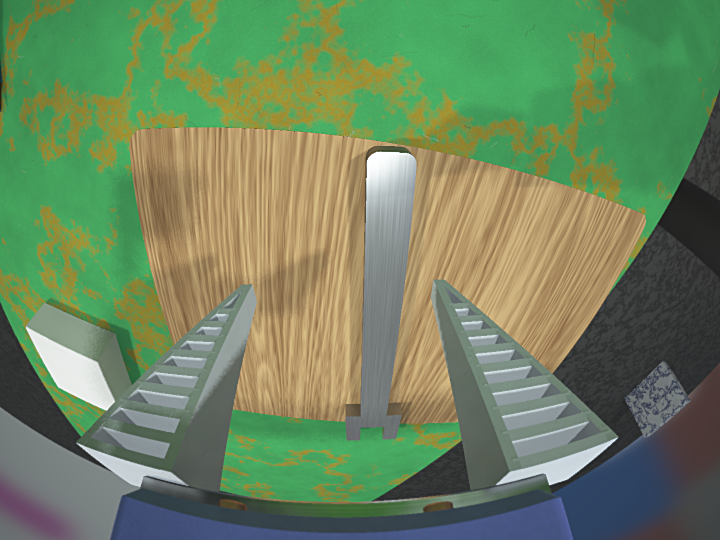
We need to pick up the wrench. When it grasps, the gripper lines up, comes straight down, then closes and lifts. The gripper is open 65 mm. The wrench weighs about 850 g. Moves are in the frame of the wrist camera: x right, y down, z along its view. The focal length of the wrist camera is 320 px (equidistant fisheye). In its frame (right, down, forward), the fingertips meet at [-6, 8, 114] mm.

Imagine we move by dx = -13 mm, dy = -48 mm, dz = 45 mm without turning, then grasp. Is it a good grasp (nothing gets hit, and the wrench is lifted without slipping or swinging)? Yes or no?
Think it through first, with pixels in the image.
Open fingertips: [260, 194] and [386, 189]
Their height above the table: 8 mm
Way in: a finger hits the wrench at [387, 185].
Answer: No

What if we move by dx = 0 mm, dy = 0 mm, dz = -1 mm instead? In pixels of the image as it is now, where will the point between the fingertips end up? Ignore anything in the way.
[342, 291]

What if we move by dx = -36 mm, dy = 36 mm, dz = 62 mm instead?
[286, 347]
